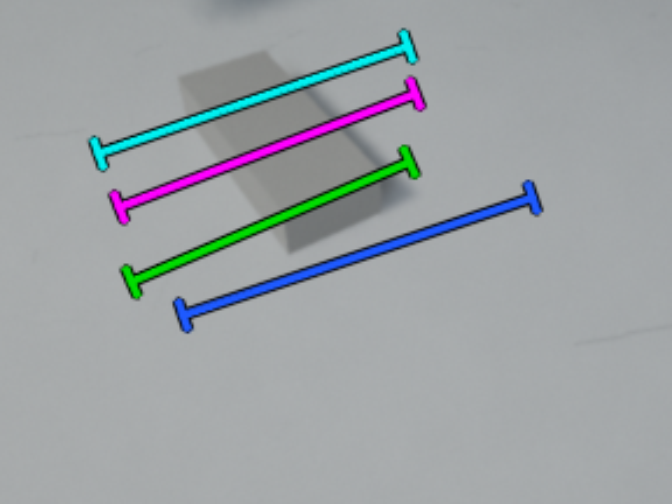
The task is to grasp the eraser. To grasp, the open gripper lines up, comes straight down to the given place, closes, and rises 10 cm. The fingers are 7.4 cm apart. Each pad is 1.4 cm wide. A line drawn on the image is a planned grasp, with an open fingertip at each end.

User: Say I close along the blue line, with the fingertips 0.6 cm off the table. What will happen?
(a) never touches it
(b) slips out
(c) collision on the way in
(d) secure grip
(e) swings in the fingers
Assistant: a
